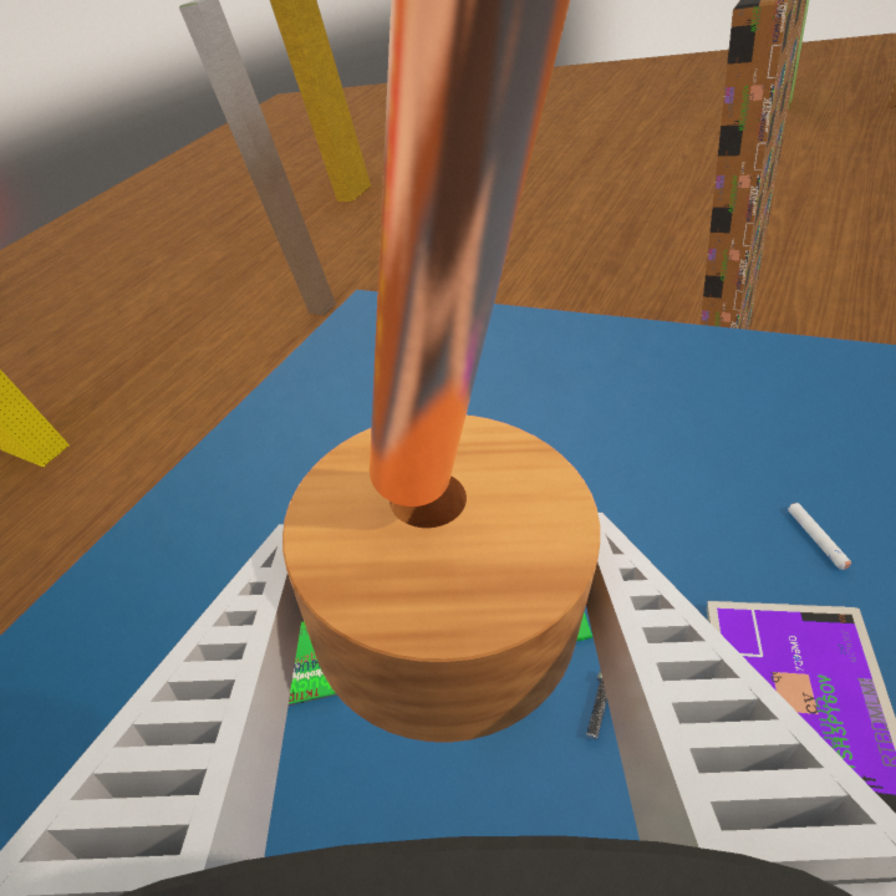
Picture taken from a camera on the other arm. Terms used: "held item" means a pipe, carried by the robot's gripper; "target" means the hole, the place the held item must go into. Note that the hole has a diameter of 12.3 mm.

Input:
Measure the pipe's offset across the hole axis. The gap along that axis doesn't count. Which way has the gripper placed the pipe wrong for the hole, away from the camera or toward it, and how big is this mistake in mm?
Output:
Toward the camera, 2.2 mm.
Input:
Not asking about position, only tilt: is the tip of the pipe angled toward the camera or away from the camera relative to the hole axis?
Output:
away
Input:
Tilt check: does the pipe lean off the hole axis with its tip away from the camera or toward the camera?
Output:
away
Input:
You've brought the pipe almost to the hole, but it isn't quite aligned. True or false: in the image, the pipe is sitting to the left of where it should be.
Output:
True
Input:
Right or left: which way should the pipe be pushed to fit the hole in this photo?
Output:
It should be pushed to the right.
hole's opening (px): (428, 498)
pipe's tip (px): (410, 471)
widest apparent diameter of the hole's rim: 77 px
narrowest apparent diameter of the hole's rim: 57 px
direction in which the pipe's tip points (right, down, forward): [-0.13, 0.58, 0.80]
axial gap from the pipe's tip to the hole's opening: 8.6 mm
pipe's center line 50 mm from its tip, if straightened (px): (377, 76)
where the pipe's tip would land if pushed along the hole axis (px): (413, 509)
